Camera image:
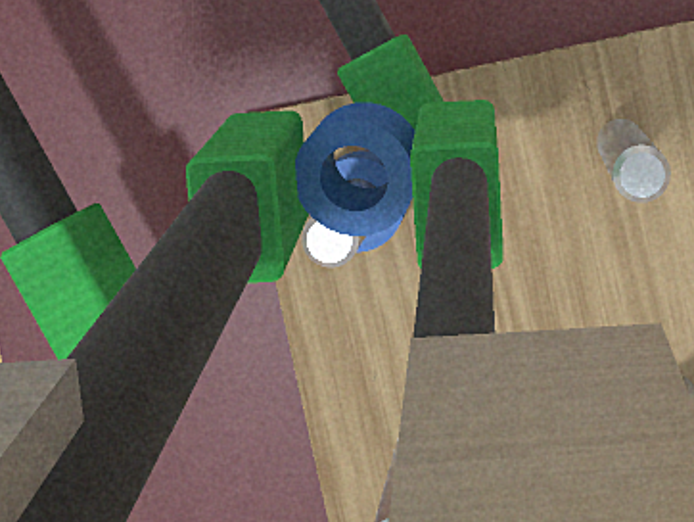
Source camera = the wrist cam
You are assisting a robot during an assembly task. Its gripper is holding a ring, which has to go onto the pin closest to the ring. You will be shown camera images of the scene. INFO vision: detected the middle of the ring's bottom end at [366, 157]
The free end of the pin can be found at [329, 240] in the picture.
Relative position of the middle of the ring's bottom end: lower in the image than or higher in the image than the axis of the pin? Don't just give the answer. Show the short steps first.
Leading end at [366, 157], pin at [329, 240]
Gap along the axis ≈ 6.0 mm
Pushed straight on, it lands at [373, 150]
Its miss has a component of 90.1 px toward the top of the picture
Scale that way ≈ 7.12 px/mm
Offset = 90.1 / 7.12 = 12.7 mm
Final answer: higher
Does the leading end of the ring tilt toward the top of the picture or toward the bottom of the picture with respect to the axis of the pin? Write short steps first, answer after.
Leading end at [366, 157]
10 mm back along its center line: [350, 184]
If it were straight, that would be at [354, 170]
The difference has a component of 14.4 px toward the bottom of the picture
At about 8.03 px/mm, that's 14.4 / 8.03 = 1.8 mm
Its rear end leans asin(1.8 / 10) = 10° that way, so its leading end points toward the top of the picture
Final answer: up
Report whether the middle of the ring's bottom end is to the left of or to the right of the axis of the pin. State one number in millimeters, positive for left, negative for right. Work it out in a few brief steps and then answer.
Leading end at [366, 157], pin at [329, 240]
Gap along the axis ≈ 6.0 mm
Pushed straight on, it lands at [373, 150]
Its miss has a component of 44.5 px right
Scale that way ≈ 7.14 px/mm
Offset = 44.5 / 7.14 = 6.2 mm
Final answer: -6.2
